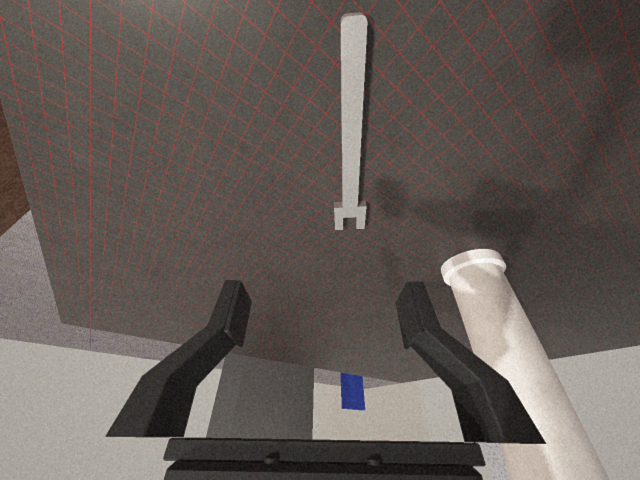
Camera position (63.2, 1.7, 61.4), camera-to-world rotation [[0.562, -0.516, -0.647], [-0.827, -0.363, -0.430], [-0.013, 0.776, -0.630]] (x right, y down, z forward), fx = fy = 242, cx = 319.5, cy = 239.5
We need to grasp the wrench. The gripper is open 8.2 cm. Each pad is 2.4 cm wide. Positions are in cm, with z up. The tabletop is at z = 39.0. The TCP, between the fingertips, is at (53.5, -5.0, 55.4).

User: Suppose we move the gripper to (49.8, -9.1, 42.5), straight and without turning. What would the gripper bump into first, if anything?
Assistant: Nothing
